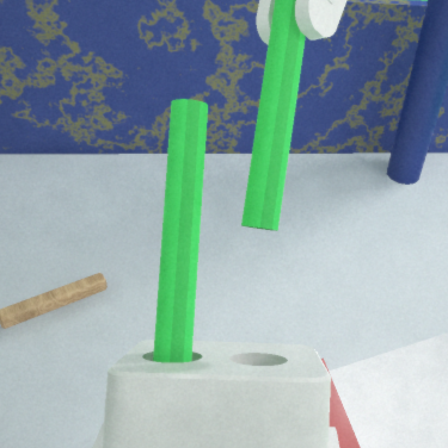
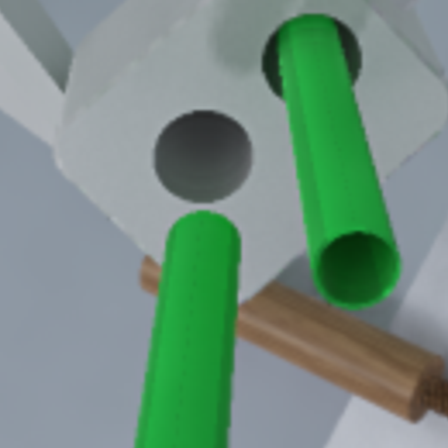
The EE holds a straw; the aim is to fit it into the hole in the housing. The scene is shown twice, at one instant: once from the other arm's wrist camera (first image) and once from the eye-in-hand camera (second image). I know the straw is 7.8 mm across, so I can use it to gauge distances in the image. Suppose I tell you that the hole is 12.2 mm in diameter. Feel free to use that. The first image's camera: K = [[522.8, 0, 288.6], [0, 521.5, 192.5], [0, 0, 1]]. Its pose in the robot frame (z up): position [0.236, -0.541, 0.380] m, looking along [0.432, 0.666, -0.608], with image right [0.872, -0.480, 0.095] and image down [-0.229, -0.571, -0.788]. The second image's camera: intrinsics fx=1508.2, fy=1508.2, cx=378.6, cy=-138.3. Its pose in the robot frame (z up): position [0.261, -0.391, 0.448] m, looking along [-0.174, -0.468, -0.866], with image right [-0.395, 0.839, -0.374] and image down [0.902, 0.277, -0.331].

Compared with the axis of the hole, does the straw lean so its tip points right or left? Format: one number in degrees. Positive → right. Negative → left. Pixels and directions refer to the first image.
-5.2

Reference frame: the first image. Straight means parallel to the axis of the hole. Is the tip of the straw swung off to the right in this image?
No.

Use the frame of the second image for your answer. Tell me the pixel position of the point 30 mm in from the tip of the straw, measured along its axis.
[183, 427]

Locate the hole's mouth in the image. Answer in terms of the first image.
[258, 359]

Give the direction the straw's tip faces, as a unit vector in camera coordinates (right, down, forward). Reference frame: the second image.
[-0.05, -0.28, 0.96]

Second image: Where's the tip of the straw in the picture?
[203, 244]

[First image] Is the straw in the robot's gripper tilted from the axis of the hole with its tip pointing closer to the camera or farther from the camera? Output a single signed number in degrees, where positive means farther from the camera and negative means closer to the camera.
-0.8

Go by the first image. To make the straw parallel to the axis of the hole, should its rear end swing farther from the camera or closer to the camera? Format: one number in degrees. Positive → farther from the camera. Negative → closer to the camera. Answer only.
-0.8

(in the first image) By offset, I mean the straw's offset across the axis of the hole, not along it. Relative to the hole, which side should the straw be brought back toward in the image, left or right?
Right

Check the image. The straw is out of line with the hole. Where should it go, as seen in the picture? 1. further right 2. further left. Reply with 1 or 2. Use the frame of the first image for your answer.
1

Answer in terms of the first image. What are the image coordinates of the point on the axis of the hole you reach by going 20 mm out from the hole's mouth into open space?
[263, 263]

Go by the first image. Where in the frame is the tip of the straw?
[259, 228]

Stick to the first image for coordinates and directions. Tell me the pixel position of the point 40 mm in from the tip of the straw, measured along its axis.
[285, 48]

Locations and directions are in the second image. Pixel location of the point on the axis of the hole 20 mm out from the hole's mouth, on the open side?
[203, 229]

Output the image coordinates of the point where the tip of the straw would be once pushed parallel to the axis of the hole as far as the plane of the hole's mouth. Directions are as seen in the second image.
[203, 142]

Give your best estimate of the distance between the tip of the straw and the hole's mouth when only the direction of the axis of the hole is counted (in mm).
27.4 mm

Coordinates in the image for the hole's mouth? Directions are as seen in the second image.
[203, 157]

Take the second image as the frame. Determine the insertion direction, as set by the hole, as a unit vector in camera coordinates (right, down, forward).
[-0.12, -0.21, 0.97]

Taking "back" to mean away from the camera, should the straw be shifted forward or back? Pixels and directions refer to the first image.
back

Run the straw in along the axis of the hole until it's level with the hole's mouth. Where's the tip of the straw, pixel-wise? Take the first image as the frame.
[252, 360]
